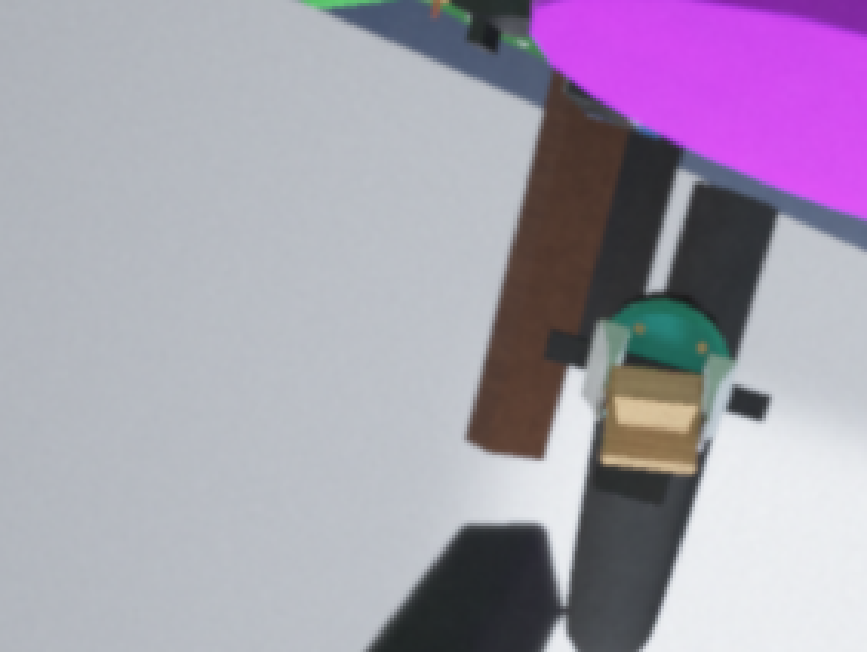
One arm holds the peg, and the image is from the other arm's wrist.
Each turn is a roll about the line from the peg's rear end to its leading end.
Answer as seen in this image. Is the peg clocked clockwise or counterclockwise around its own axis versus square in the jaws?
counterclockwise

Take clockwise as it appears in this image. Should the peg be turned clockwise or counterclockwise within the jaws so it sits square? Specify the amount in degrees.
9° clockwise

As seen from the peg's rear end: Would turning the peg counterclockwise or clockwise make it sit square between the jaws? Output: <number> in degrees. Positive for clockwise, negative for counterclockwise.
-9
